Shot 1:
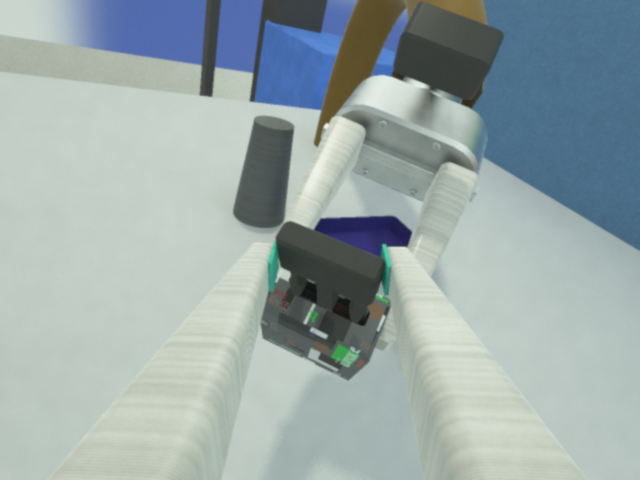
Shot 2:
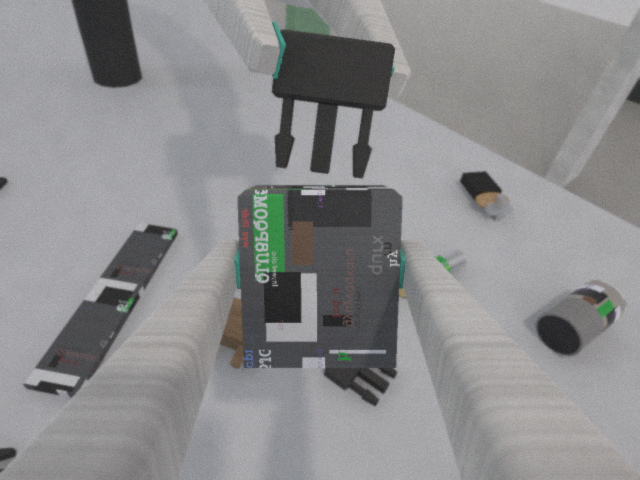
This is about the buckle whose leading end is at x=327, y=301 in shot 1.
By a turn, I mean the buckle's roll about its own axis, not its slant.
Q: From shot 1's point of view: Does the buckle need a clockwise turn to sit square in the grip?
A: No

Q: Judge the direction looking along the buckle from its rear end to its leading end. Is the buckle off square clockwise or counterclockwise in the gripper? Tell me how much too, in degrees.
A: Clockwise, 24 degrees
